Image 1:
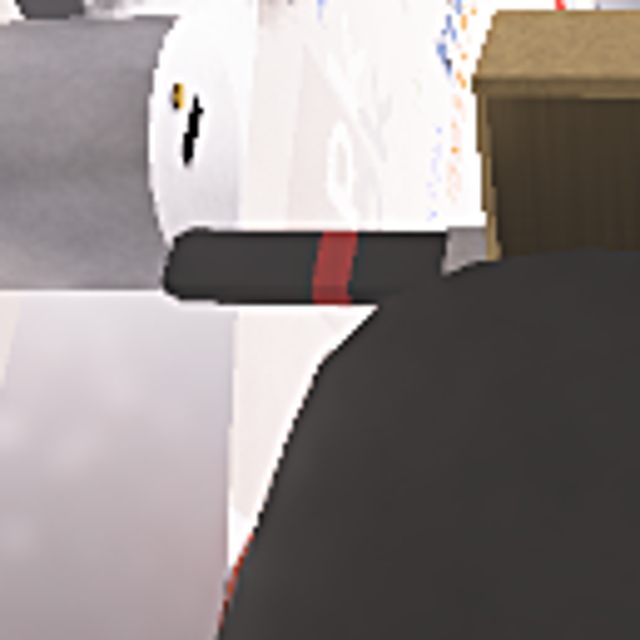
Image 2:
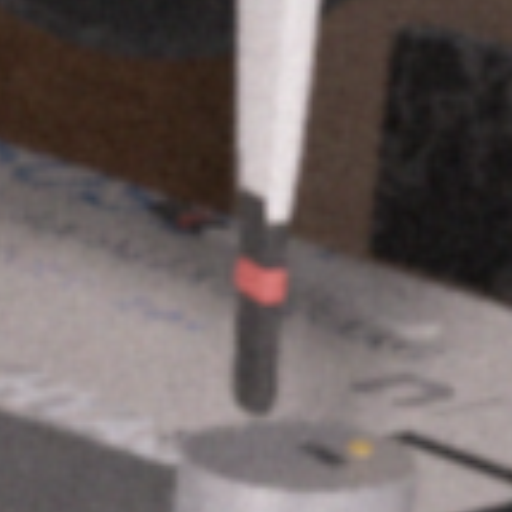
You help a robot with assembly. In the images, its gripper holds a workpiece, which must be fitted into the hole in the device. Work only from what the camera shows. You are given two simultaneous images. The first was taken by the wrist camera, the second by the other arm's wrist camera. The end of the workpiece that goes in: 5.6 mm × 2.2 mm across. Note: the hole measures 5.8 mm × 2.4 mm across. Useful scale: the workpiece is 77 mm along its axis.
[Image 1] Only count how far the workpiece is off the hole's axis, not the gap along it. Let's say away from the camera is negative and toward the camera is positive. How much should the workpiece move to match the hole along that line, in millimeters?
-6 mm

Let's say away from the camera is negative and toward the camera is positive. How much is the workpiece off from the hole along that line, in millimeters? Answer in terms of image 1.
+6 mm

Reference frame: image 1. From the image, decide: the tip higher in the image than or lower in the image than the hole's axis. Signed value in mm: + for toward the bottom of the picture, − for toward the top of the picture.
+9

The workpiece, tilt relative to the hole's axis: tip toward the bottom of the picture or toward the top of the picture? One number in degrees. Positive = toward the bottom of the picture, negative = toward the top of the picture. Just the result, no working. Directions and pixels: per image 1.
-1

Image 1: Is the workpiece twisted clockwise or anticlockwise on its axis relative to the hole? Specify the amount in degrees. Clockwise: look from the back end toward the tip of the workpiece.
Can't tell exactly from this view: somewhere between 14 deg clockwise and 15 deg anticlockwise. A closer look or another angle would help.
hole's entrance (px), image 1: (191, 131)
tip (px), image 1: (170, 264)
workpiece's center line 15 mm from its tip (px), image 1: (378, 268)
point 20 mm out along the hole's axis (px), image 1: (459, 125)
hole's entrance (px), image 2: (322, 454)
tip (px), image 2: (252, 409)
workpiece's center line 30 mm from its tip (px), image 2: (273, 72)
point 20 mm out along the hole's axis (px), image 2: (346, 227)
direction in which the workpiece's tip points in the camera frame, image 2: [-0.03, 0.89, 0.46]
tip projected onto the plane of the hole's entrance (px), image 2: (252, 415)
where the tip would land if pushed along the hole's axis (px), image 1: (163, 264)

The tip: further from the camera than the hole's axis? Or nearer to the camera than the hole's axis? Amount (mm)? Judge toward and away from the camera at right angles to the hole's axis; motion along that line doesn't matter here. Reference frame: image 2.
further, 9 mm

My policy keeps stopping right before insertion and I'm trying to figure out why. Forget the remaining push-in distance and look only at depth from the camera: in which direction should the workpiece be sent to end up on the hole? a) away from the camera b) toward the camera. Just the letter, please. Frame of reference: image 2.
b

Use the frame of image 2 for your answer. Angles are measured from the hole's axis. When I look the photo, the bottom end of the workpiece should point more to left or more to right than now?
left
